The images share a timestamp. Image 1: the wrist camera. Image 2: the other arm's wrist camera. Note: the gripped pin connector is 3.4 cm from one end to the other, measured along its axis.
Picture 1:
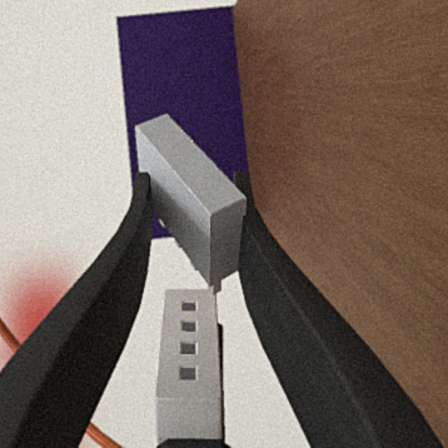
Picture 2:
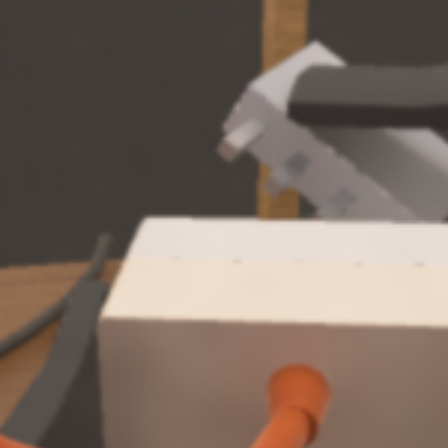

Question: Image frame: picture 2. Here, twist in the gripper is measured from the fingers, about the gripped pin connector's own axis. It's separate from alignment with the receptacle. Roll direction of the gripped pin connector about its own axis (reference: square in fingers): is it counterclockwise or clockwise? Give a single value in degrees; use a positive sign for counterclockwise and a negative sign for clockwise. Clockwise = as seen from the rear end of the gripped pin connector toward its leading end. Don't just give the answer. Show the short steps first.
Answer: Across its leading end, its midline runs from (220, 144) to (372, 268)
Square in the fingers, that would run from (208, 189) to (387, 222)
So it's rolled about 32° counterclockwise
So: 32

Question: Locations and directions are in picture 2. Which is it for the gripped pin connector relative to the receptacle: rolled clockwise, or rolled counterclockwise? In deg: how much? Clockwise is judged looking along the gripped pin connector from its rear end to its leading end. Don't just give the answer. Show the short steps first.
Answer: Across its leading end, its midline runs from (220, 144) to (372, 268)
Matched to the receptacle, that would run from (208, 190) to (387, 221)
So it's rolled about 32° counterclockwise
So: Counterclockwise, 32°

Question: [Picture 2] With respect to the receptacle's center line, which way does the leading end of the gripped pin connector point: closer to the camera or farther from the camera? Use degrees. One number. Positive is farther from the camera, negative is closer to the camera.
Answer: 3

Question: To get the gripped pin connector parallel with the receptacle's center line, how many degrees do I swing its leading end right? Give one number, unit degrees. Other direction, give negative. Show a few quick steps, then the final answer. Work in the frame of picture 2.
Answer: Leading end at (295, 205)
30 mm back along its center line: (374, 133)
If it were straight, that would be at (308, 129)
The difference has a component of 65.9 px right
At about 6.41 px/mm, that's 65.9 / 6.41 = 10.3 mm
Its rear end leans asin(10.3 / 30) = 20° that way, so its leading end points left
So: 20

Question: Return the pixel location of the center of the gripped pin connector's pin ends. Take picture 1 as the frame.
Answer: (188, 254)

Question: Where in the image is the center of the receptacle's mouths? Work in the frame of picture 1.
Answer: (189, 336)

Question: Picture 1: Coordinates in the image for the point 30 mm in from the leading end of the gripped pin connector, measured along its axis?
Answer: (186, 170)

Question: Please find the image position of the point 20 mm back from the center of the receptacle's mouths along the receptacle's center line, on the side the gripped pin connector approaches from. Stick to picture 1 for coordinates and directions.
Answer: (188, 269)

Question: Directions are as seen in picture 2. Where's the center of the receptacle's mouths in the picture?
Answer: (311, 281)

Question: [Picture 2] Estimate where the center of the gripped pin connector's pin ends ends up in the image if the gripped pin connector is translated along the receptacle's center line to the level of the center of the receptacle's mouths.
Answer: (282, 281)

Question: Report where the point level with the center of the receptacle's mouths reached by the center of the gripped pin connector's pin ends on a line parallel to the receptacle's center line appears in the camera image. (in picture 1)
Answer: (189, 326)

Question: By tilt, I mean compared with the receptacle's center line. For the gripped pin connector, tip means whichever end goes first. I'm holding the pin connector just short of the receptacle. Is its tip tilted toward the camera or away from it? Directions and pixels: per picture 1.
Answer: Away from the camera.

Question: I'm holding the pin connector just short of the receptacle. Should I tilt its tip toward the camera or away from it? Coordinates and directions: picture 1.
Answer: Toward the camera.
